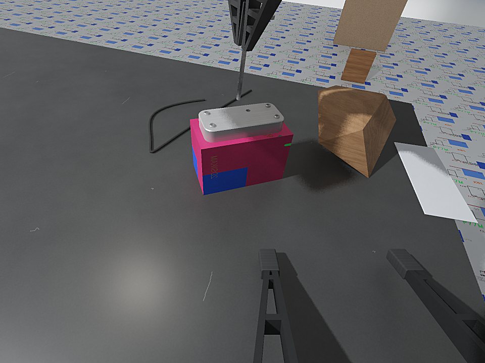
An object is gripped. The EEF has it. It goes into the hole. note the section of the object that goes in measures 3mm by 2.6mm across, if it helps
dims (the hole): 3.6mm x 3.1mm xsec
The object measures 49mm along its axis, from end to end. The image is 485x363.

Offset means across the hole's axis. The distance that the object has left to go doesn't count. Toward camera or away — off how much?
3.3 mm toward the camera.
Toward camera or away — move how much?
3.3 mm away from the camera.
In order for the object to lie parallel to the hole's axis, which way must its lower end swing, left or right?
Right
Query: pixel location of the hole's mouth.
(248, 110)
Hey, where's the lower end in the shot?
(238, 99)
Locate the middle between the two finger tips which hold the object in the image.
(242, 46)
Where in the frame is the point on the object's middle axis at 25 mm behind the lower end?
(243, 60)
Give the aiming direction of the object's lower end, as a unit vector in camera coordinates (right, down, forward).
[-0.11, 0.71, 0.69]
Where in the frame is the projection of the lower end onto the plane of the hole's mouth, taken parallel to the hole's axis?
(237, 112)
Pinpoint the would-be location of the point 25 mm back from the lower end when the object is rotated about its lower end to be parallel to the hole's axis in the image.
(240, 60)
